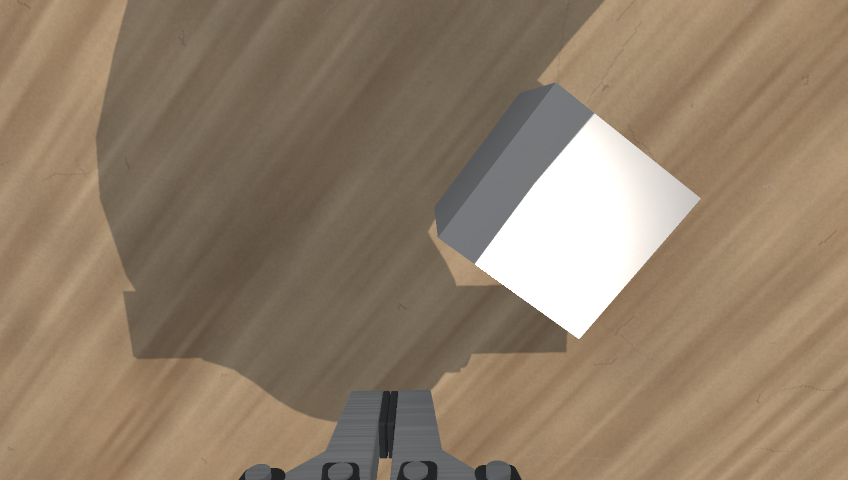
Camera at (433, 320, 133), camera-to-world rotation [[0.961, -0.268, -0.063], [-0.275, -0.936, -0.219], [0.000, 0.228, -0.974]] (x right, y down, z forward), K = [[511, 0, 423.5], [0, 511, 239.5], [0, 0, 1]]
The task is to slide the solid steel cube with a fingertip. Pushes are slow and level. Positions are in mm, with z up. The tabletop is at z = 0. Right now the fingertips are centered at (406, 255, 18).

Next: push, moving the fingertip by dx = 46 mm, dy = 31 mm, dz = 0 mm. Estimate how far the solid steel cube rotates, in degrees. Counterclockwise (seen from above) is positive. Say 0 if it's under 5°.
38

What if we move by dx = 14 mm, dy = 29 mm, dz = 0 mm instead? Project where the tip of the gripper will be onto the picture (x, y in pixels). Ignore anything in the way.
(414, 284)

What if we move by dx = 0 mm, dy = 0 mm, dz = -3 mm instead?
(391, 400)

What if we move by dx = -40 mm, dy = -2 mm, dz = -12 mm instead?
(258, 424)
